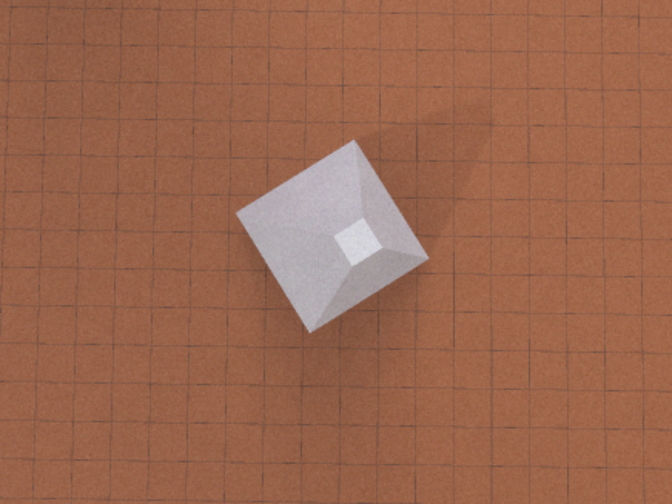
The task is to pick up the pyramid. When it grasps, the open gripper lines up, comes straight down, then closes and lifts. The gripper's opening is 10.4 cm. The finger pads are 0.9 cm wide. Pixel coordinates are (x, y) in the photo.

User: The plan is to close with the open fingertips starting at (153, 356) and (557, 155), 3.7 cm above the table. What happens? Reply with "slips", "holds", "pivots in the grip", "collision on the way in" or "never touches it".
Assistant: holds
